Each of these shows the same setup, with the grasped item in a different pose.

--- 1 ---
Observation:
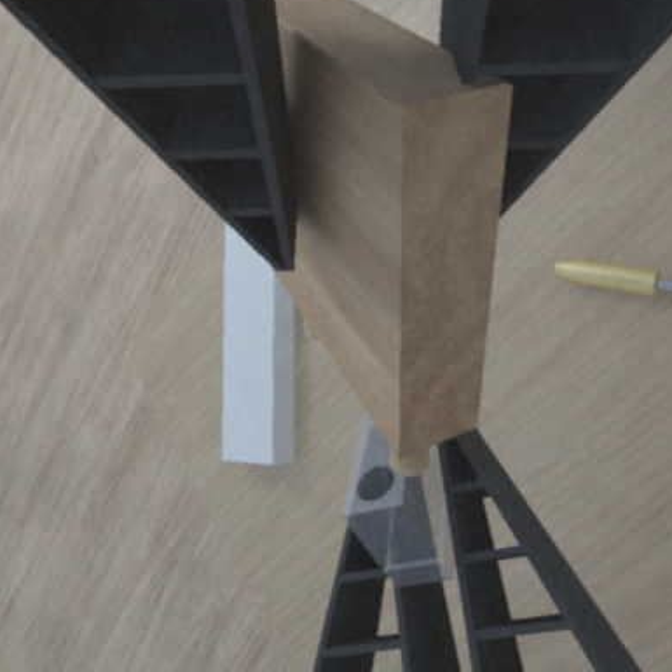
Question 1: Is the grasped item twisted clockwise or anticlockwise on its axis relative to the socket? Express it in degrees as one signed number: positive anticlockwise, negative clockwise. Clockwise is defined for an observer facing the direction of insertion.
34

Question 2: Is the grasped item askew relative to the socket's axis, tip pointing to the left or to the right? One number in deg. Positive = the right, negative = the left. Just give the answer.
-22

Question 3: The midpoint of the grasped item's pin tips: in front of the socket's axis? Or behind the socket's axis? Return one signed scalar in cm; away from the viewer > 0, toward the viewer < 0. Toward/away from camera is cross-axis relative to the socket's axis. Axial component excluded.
0.0

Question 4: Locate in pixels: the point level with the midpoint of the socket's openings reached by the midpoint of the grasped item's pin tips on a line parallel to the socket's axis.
(376, 413)

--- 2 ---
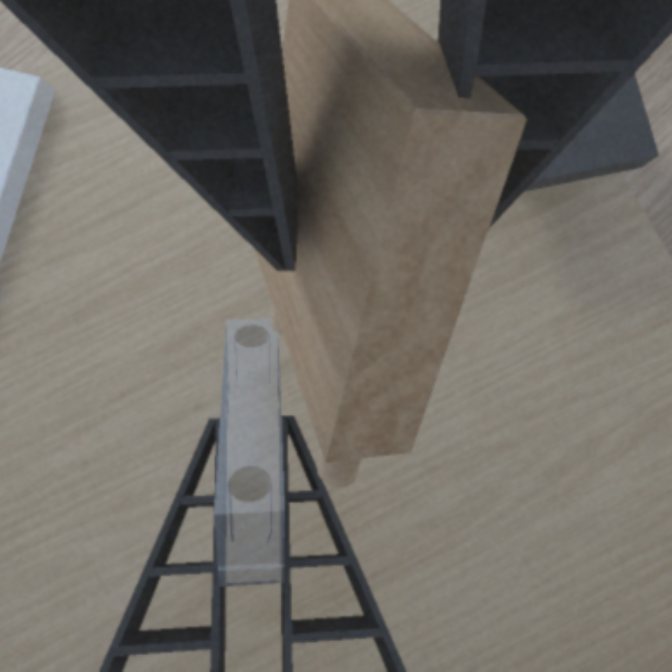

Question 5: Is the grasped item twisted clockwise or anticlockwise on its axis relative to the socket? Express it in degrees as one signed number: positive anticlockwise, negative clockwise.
11

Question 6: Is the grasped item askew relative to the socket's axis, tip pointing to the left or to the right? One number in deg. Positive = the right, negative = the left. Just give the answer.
-7

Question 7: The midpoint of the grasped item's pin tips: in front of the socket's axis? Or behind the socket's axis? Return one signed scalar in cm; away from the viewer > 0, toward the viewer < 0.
-0.1

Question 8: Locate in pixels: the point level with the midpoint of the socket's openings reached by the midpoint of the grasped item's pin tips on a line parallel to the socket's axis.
(308, 404)

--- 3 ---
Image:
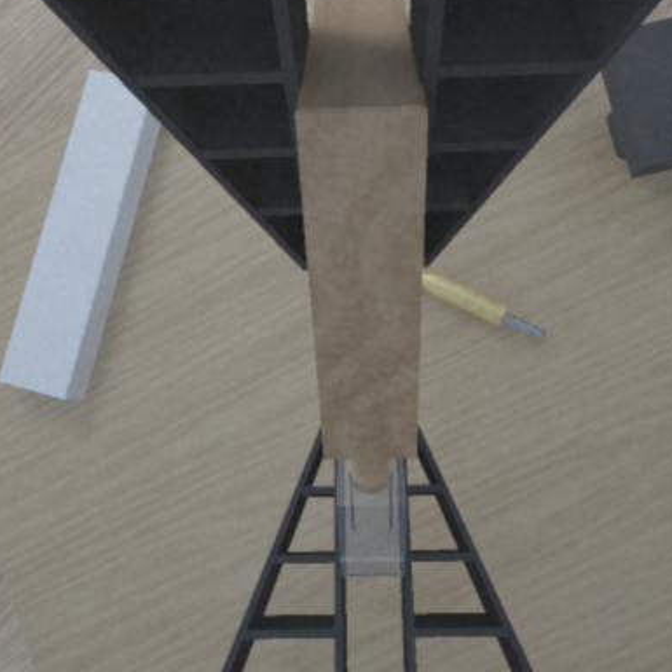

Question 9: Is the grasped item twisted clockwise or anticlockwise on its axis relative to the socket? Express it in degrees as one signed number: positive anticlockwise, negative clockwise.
0

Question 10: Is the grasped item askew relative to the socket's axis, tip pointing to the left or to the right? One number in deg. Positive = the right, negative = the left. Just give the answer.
0

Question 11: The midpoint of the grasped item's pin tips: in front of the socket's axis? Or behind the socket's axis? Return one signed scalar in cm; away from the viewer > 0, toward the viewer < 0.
0.0

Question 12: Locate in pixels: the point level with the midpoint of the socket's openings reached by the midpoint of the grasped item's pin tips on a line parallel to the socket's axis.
(368, 393)

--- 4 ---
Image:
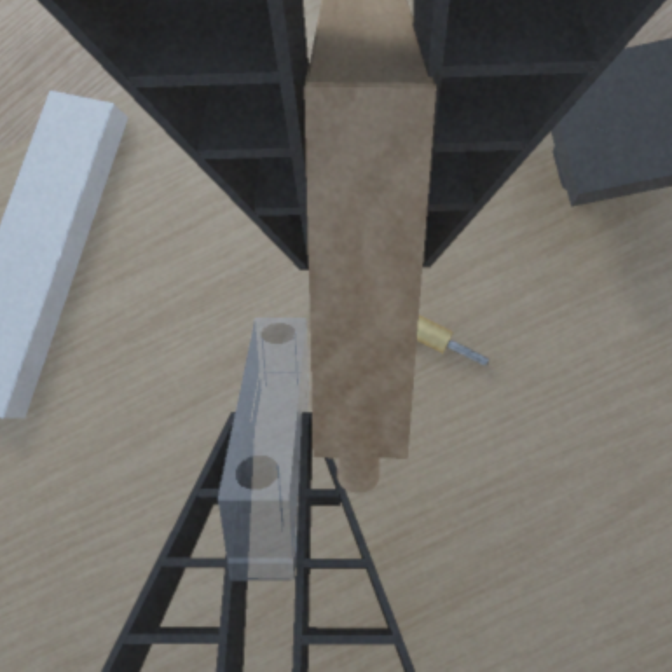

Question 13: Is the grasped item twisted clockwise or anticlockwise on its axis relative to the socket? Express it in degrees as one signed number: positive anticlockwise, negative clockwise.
0

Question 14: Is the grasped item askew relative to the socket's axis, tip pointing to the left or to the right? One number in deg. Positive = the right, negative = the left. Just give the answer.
-1

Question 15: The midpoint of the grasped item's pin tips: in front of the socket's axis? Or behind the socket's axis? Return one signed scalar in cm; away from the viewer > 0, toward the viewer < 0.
-0.3

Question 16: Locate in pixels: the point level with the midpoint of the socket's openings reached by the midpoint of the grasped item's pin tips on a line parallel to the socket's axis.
(357, 399)

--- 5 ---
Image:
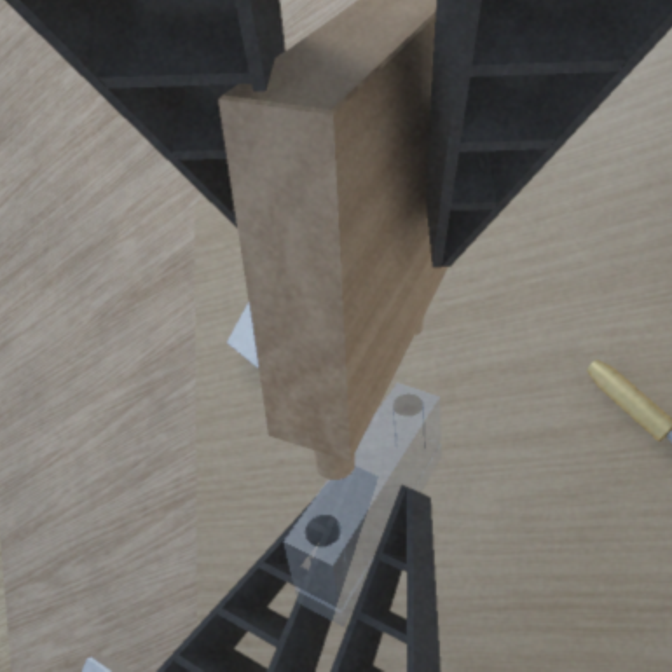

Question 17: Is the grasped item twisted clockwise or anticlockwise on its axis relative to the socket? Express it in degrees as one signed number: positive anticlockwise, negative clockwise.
8

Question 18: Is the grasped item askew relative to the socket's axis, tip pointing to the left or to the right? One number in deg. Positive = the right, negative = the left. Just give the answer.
-3

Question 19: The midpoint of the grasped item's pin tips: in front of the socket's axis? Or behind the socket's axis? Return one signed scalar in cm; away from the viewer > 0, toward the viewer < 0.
-0.6

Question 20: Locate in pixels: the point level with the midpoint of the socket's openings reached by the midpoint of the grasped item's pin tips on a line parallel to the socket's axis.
(384, 480)

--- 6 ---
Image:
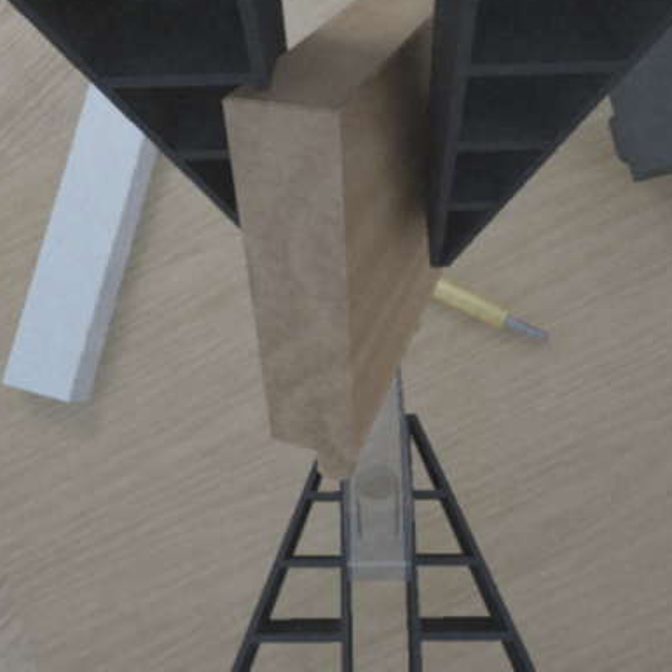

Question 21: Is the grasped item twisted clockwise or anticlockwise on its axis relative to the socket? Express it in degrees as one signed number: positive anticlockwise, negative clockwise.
-21

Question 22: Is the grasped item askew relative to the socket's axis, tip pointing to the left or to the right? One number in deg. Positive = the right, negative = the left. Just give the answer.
0

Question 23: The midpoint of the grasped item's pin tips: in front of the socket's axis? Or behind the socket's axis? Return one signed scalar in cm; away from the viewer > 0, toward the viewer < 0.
0.0

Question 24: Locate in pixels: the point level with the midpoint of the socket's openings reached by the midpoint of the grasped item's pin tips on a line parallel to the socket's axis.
(374, 399)

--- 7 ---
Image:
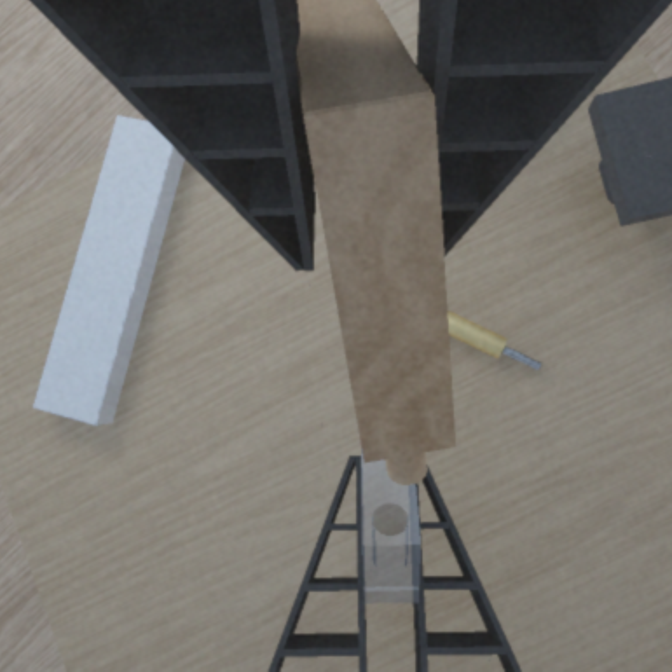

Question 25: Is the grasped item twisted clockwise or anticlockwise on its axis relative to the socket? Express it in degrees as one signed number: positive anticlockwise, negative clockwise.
7

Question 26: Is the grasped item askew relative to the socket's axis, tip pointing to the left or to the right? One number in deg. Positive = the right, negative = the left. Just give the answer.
5

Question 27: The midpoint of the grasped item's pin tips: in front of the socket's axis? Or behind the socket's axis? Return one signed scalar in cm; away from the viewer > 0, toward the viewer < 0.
-1.0

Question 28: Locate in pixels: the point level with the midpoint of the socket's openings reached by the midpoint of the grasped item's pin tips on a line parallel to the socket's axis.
(389, 478)

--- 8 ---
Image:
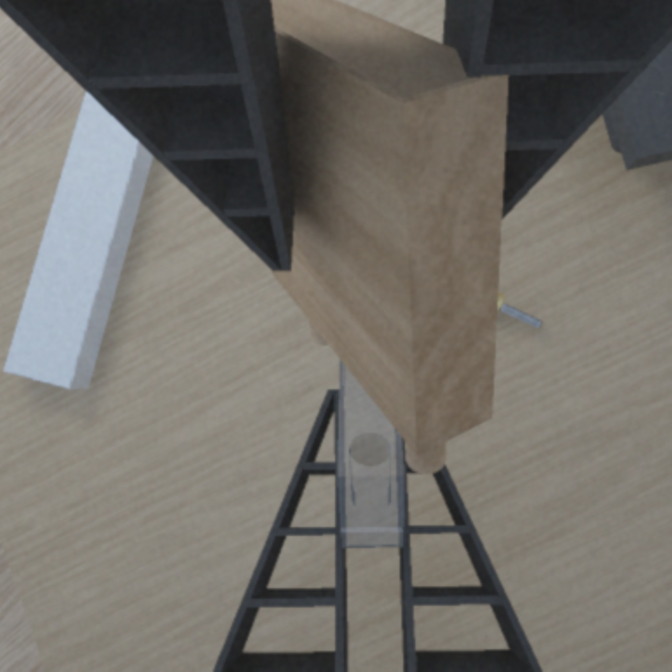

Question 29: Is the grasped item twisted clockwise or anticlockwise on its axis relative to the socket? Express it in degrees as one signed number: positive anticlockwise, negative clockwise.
28

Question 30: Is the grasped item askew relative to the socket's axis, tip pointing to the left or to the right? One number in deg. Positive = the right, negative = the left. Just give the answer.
3

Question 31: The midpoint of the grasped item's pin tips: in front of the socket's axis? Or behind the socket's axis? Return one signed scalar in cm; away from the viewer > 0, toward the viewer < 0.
-0.6

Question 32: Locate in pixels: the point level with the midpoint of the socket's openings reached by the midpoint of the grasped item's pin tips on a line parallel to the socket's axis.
(371, 394)
